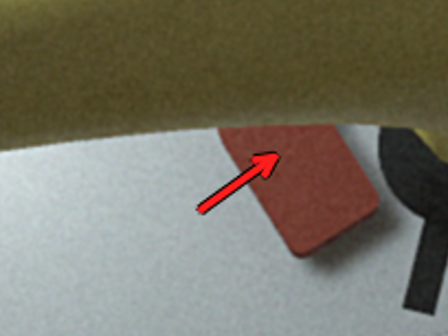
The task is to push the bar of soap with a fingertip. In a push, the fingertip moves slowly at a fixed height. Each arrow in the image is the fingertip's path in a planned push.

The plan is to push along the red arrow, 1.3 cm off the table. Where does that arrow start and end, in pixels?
From (201, 209) to (274, 157)

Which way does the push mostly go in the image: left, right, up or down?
right

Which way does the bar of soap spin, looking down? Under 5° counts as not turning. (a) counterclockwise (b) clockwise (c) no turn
b
